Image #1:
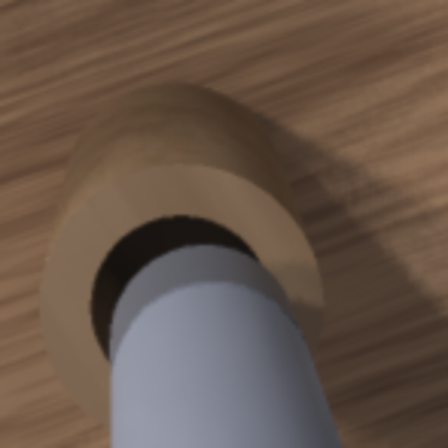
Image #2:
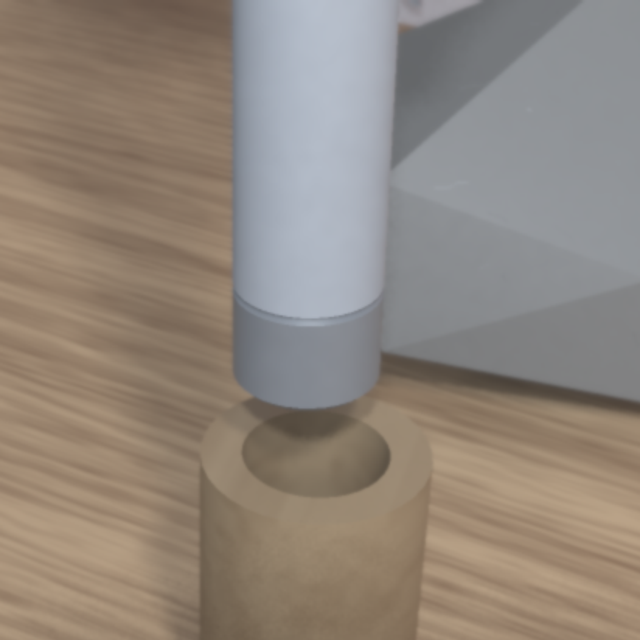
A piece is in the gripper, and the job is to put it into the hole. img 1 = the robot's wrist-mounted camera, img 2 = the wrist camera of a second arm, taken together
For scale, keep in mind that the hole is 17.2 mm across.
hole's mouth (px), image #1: (181, 306)
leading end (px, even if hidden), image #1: (203, 335)
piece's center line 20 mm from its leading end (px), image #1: (219, 423)
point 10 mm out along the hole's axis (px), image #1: (183, 341)
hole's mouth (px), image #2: (316, 452)
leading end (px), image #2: (305, 376)
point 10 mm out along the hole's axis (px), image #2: (319, 380)
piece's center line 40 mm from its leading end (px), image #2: (314, 39)
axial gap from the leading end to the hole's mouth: 9.9 mm
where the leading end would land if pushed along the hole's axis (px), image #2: (302, 447)
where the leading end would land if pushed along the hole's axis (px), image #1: (200, 301)
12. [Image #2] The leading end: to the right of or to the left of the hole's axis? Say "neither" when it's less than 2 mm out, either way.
neither
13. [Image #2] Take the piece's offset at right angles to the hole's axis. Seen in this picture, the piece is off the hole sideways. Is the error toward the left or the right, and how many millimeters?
Toward the left, 1.6 mm
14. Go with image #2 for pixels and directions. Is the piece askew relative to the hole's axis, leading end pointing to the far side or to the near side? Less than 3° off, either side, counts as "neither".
neither
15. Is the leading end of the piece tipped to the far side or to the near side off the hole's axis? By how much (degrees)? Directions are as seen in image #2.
near side, 1°
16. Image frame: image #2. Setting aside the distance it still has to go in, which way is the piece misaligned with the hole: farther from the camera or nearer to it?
Farther
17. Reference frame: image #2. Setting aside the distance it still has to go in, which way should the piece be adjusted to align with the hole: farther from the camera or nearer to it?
Nearer
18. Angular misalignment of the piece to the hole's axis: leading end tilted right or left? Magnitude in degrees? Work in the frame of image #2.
right, 1°
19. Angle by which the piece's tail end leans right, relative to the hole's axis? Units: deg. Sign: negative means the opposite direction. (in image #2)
-1
